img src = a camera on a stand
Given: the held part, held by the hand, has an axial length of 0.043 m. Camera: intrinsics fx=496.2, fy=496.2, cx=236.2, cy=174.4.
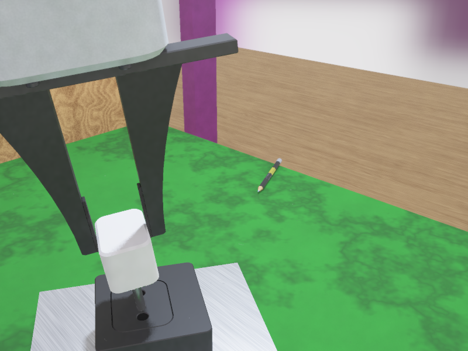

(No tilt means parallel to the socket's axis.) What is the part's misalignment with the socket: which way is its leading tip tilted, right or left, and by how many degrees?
Right, 7 degrees
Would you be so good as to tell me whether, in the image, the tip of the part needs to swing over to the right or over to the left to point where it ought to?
It needs to swing 7° over to the left.
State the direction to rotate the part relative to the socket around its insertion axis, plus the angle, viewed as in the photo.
clockwise, 4°
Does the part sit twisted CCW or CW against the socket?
It sits twisted 4° CCW.
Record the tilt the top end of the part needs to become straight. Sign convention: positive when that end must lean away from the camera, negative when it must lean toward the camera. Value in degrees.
3°
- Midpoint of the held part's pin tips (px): (138, 296)
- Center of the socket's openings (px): (141, 304)
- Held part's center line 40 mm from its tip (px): (122, 234)
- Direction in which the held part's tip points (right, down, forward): [0.10, 0.86, 0.50]
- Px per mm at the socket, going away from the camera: 1.2
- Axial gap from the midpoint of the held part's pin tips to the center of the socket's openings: 5 mm
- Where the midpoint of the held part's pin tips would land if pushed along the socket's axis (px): (139, 303)
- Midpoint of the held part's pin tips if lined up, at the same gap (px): (140, 296)
